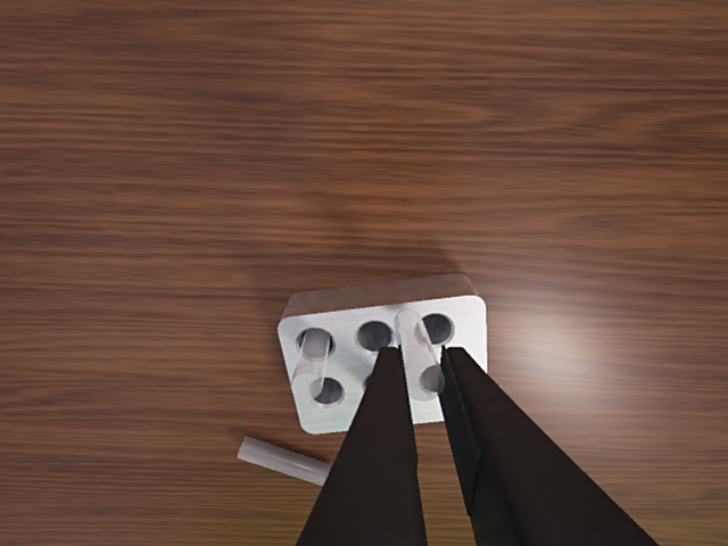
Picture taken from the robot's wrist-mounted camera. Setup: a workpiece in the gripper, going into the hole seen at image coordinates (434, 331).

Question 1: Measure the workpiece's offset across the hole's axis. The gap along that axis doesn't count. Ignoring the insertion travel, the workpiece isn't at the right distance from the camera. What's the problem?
It's too close to the camera.
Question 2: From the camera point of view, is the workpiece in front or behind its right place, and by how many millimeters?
In front, 11.8 mm
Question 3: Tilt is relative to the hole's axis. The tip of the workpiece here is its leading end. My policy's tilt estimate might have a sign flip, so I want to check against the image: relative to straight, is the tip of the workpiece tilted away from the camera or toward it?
The tip is tilted away from the camera.
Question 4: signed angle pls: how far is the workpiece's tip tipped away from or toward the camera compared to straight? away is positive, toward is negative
+10°
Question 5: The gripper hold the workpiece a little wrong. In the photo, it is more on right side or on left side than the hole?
Left side
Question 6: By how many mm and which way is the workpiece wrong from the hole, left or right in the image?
9.5 mm left
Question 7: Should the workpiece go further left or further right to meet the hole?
right
